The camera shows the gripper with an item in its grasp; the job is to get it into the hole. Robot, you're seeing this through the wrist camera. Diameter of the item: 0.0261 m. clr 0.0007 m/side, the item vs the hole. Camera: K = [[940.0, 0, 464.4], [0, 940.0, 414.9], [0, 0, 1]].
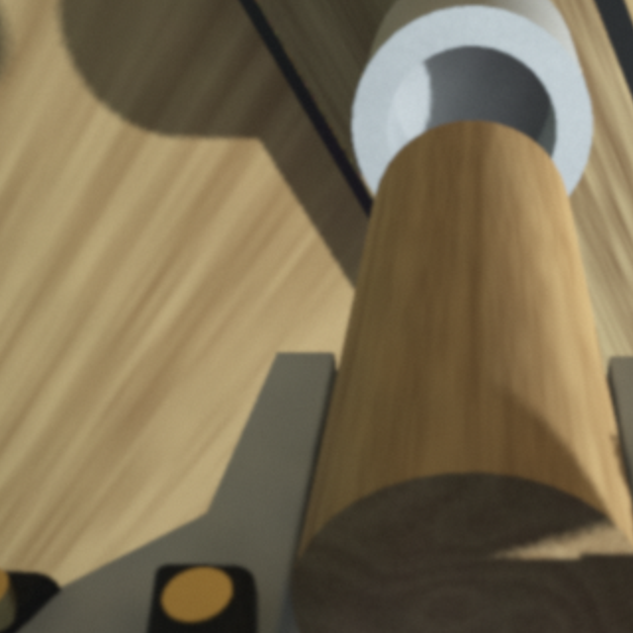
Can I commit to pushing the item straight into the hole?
Yes. It's lined up and straight, so push it straight in.

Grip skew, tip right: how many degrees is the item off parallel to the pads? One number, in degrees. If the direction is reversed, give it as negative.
0
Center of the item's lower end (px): (471, 217)
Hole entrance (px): (472, 133)
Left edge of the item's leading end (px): (373, 215)
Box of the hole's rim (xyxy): [388, 45, 557, 213]
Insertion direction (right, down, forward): [0.01, -0.58, 0.81]
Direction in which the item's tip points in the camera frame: [0.01, -0.58, 0.81]
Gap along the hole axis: 33 mm
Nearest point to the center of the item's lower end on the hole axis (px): (470, 217)
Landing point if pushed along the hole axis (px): (472, 133)
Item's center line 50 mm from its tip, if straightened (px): (467, 445)
